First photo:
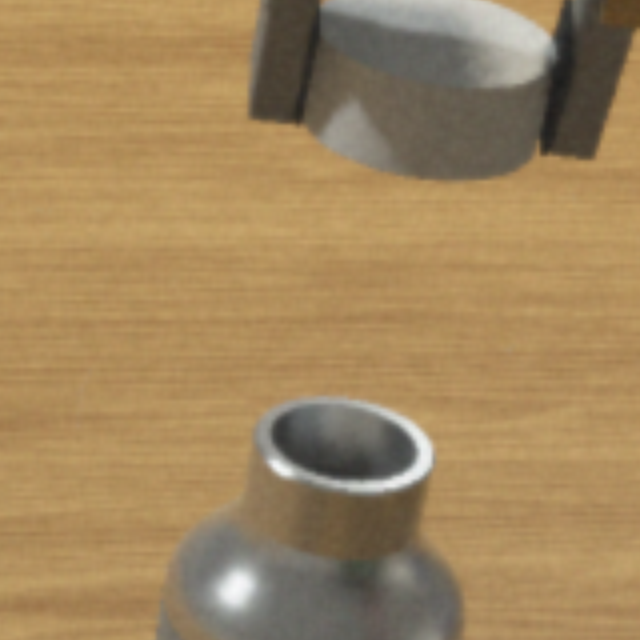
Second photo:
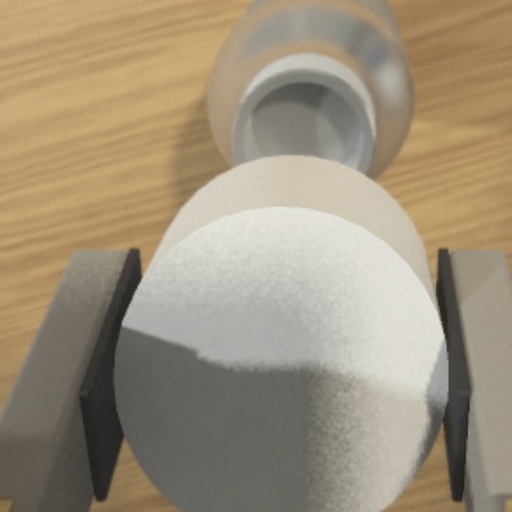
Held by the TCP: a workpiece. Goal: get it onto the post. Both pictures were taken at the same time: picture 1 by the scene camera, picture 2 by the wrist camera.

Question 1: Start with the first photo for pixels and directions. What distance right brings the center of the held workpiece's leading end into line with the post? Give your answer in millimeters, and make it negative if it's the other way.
-2.2
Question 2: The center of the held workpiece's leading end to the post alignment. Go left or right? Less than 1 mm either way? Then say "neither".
left
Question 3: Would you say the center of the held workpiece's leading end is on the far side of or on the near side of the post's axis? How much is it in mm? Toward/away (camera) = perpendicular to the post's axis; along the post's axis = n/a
far side, 0.6 mm
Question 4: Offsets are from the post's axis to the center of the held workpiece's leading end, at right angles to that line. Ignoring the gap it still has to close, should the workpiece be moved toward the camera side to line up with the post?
Yes
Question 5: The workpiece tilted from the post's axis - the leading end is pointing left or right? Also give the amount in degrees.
0 degrees
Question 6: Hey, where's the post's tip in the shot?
(344, 442)
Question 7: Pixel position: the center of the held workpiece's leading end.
(418, 128)
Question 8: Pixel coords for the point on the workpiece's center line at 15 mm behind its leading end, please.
(435, 41)
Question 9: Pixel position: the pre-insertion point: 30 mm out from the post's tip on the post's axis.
(373, 287)
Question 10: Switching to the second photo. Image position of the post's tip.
(303, 141)
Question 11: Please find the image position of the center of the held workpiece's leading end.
(292, 295)
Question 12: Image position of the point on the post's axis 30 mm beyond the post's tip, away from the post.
(292, 203)
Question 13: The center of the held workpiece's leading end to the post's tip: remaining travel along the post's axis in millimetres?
59.1 mm
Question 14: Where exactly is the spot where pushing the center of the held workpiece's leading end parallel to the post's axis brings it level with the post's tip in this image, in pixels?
(313, 140)
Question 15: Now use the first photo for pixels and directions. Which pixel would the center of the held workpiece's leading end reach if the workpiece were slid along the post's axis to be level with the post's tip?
(357, 442)
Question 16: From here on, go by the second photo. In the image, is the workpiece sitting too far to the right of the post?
Yes
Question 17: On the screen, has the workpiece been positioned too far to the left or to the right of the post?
It has been positioned too far to the right.
